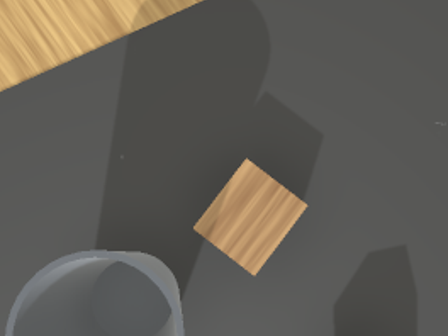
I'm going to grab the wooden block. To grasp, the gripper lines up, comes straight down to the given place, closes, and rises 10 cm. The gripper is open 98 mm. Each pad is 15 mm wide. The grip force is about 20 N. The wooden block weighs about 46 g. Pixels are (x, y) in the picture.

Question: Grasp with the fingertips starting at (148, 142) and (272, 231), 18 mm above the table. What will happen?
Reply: A finger hits the wooden block on the way in.
